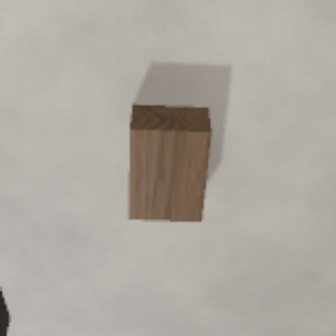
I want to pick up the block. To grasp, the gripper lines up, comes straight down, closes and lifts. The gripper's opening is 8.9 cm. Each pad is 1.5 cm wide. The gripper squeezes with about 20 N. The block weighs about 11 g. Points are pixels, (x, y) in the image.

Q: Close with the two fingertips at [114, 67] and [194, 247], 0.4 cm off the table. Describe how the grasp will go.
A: It's held firmly, and lifts cleanly.
